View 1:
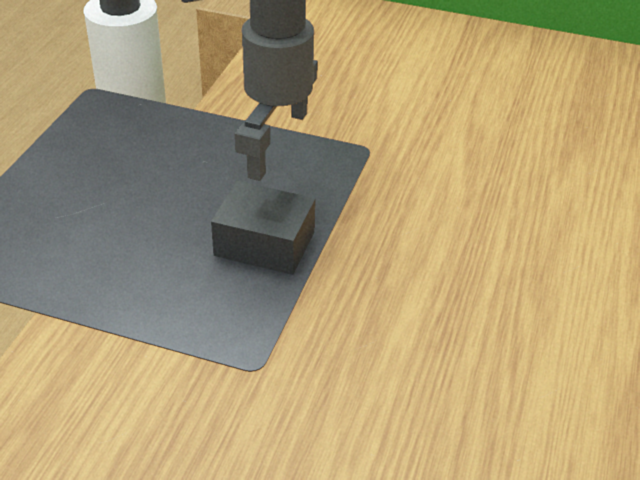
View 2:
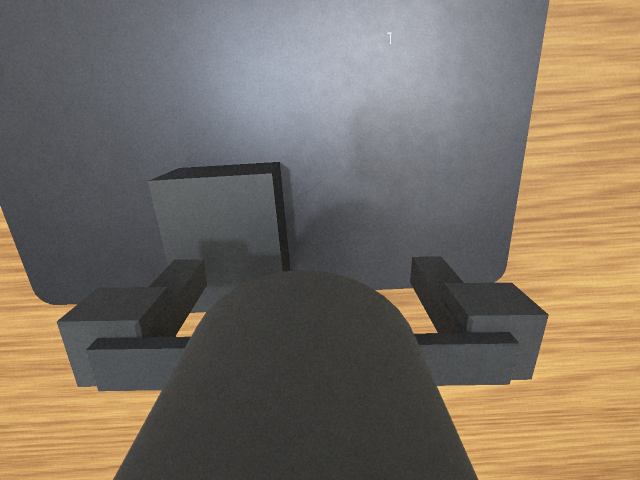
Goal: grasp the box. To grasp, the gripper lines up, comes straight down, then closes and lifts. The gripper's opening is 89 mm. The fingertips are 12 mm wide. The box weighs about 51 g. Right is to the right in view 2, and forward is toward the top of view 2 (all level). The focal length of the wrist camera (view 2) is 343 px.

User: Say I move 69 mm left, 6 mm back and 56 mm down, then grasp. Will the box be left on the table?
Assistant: Yes.

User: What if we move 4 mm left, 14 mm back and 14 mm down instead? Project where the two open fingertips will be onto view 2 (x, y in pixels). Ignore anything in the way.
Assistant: [210, 285] and [392, 283]

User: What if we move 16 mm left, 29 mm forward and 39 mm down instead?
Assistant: [190, 187] and [364, 185]

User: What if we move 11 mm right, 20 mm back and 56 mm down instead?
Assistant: [254, 260] and [400, 259]

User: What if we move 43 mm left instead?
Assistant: [105, 272] and [311, 269]

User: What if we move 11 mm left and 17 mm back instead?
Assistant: [185, 305] and [382, 303]

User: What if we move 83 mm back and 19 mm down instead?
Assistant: [232, 387] and [388, 385]

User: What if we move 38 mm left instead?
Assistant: [117, 272] and [323, 269]

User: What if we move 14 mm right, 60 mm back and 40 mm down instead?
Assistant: [259, 331] and [406, 329]
